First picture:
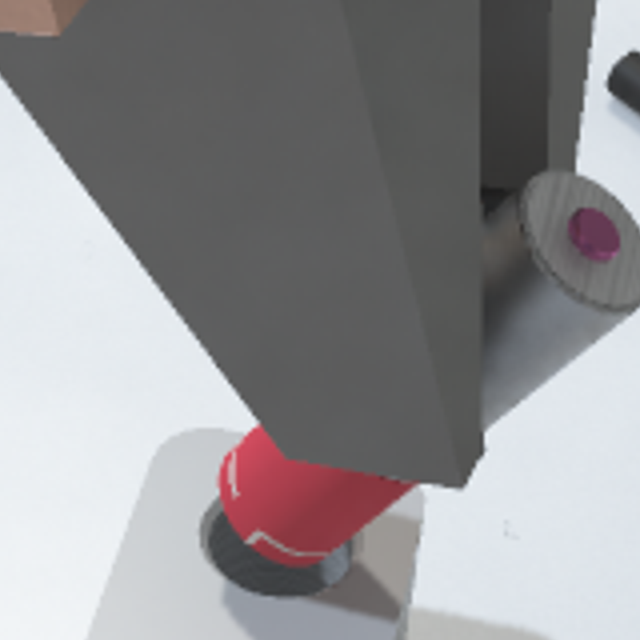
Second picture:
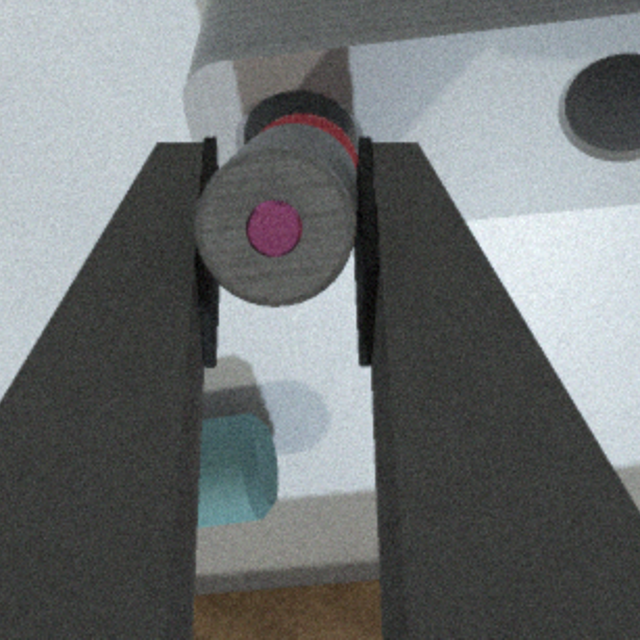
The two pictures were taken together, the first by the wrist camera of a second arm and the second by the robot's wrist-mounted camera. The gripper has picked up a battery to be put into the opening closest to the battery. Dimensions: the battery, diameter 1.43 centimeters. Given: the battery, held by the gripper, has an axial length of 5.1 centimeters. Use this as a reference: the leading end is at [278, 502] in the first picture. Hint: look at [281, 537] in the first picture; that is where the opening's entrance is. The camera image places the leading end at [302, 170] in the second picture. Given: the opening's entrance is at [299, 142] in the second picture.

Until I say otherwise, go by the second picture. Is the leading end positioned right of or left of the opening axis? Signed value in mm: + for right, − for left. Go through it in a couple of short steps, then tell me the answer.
Leading end at [302, 170], opening at [299, 142]
Gap along the axis ≈ 5.4 mm
Pushed straight in, it lands at [305, 145]
Its miss has a component of 5.9 px right
Scale that way ≈ 7.75 px/mm
Offset = 5.9 / 7.75 = 0.8 mm
So: 0.8
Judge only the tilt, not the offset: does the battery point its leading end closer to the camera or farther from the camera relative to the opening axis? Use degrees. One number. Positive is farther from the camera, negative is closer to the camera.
31
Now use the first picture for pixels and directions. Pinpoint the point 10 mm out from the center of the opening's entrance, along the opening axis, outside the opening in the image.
[287, 466]
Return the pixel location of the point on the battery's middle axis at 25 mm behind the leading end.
[421, 381]
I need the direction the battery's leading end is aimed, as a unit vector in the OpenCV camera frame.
[-0.52, 0.46, 0.72]
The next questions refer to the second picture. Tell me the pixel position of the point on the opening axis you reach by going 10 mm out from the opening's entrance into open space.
[294, 189]
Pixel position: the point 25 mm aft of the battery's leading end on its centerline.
[291, 193]
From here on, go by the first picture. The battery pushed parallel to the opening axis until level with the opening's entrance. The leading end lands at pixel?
[275, 540]
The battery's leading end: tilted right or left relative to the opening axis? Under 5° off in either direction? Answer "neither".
left
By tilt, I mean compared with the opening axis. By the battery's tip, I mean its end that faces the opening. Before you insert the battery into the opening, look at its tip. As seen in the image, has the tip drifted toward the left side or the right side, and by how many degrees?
The left side, 29 degrees
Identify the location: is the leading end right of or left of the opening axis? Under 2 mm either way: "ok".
ok
